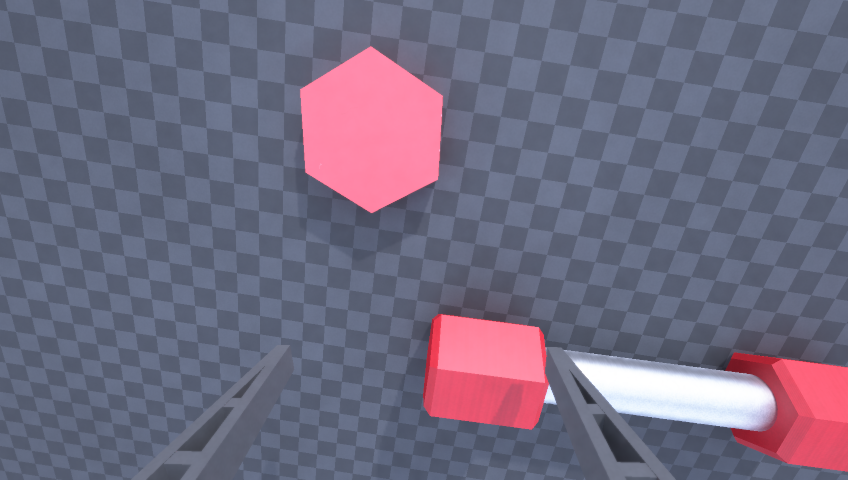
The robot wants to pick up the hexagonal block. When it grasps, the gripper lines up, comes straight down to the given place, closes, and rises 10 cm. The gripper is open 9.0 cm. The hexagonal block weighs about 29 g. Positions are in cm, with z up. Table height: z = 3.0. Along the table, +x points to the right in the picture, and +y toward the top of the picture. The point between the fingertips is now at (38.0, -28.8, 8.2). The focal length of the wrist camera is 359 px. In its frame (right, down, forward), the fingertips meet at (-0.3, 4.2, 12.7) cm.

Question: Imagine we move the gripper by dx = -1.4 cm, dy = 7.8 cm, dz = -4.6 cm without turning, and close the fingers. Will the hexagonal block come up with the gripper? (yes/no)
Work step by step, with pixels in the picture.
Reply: Open fingertips: (279, 127) and (499, 121)
Their height above the table: 0.6 cm
Way in: clear.
The fingers overlap it by 0.7 cm from their tips.
Width at the pads: 5.4 cm
Once gripped, the pads press on it head-on.
Weight: about 29 g
Center of mass: (374, 135), 0.4 cm horizontally from the middle of where it's gripped
The pads can hold that.
Answer: yes

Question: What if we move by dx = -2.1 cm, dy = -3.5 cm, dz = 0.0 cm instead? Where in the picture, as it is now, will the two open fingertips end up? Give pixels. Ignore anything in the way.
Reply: (249, 430) and (478, 435)

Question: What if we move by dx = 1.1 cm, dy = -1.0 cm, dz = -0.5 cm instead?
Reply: (329, 371) and (570, 374)

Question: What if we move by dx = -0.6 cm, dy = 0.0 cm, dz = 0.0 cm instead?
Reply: (275, 356) and (527, 359)
